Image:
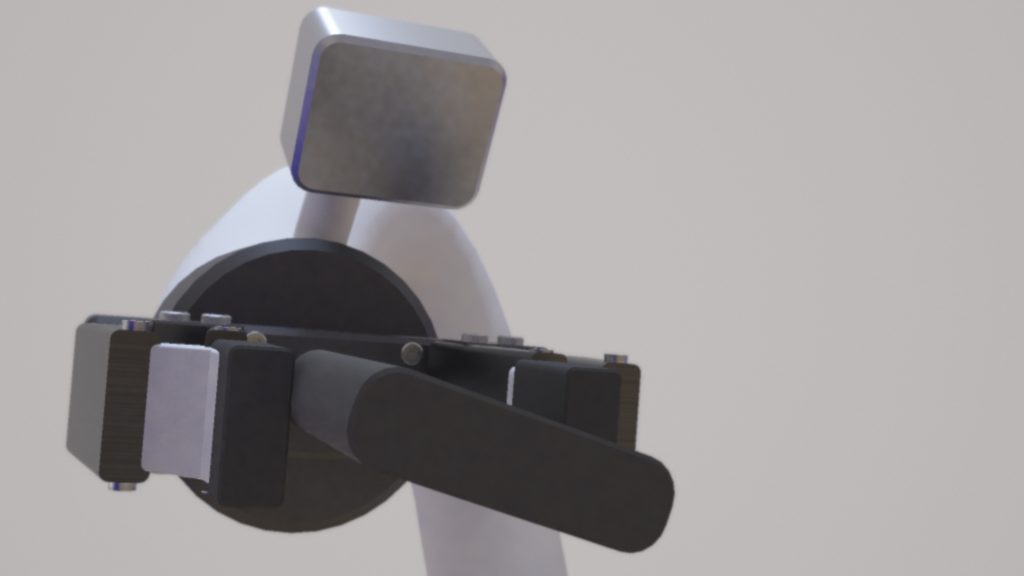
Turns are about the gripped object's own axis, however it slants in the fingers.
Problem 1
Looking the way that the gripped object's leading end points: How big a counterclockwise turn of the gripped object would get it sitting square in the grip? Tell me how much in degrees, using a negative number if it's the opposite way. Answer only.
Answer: -16
